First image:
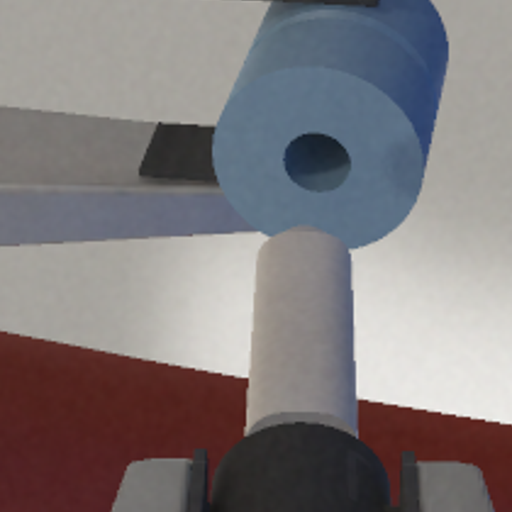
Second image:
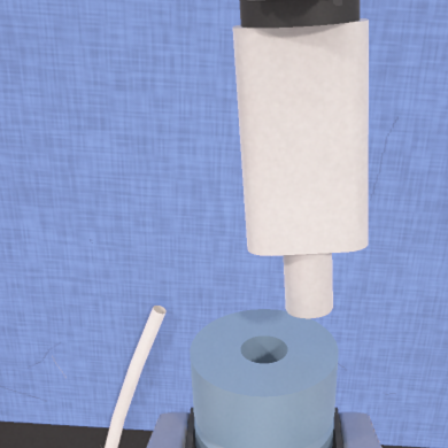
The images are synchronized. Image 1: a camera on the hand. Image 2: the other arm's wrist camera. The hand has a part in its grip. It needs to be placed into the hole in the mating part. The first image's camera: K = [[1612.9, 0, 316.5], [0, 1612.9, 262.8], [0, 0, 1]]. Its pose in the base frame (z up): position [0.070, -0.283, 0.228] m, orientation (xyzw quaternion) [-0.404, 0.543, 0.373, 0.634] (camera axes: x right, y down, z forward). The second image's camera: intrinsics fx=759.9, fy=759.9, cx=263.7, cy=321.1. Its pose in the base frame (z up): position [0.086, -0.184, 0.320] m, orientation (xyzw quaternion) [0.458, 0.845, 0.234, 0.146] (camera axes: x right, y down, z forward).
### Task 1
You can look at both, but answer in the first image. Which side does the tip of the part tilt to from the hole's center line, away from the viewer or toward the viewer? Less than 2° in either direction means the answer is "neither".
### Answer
away
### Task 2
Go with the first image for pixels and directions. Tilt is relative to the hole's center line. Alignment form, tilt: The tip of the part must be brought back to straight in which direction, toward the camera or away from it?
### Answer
The tip must be brought back 5° toward the camera.
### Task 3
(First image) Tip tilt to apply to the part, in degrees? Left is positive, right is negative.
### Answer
-8°
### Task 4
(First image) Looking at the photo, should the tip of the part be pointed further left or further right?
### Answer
It should be pointed further right.
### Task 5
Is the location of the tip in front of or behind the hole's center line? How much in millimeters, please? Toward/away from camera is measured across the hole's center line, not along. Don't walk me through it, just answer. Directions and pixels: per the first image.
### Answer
5.3 mm behind
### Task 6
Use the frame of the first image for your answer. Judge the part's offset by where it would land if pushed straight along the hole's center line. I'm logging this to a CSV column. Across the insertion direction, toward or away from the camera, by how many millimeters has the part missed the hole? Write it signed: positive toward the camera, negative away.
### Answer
-5.3
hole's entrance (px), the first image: [317, 162]
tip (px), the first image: [304, 253]
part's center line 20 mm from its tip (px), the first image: [302, 388]
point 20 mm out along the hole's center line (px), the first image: [274, 293]
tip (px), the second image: [309, 309]
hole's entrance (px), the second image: [264, 349]
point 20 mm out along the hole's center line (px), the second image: [264, 203]
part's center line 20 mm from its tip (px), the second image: [304, 143]
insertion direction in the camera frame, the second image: [0.00, 0.83, 0.56]
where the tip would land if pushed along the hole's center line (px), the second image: [307, 349]
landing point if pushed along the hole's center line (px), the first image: [315, 215]
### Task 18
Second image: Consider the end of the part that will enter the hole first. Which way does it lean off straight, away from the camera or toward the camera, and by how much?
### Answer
Toward the camera, 9°
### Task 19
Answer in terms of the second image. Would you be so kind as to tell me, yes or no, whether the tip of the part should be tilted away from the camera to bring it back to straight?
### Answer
Yes
